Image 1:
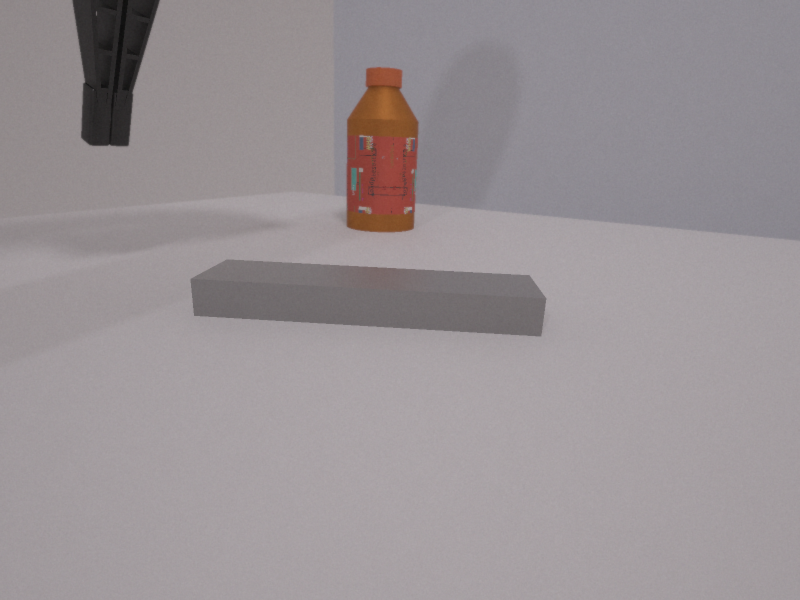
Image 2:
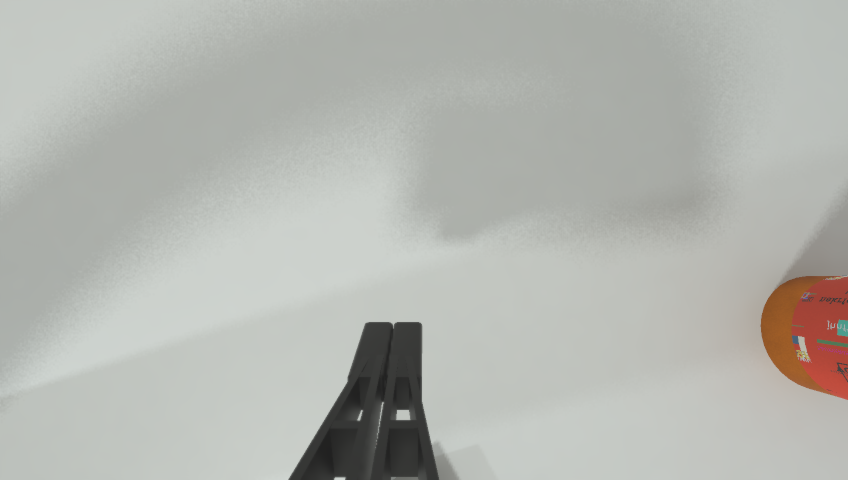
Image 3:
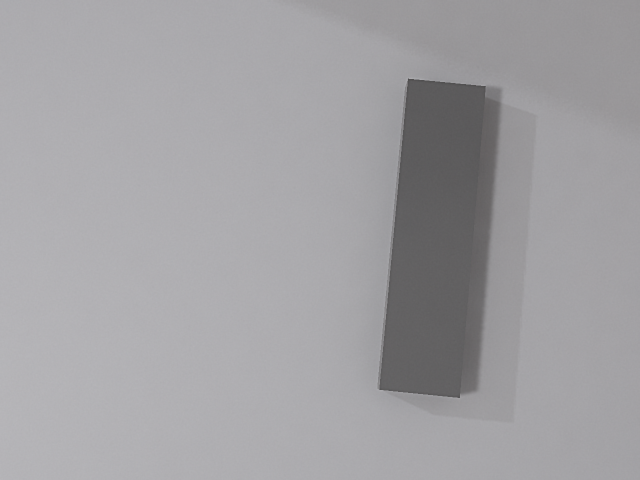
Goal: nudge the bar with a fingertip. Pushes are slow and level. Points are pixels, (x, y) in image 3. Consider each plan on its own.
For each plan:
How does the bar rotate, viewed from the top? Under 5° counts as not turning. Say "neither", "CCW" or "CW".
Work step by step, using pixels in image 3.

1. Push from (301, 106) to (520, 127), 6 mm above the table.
Center of mass: (431, 237)
Looking along the push, its line passes 55 mm left of the center of mass.
Pushing on the left turns it clockwise.
Answer: CW

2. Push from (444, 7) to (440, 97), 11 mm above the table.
Center of mass: (431, 237)
The line of the push goes through the center of mass.
That leaves almost no lever to turn it.
Answer: neither

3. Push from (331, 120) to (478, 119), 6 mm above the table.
Center of mass: (431, 237)
Looking along the push, its line passes 55 mm left of the center of mass.
Pushing on the left turns it clockwise.
Answer: CW
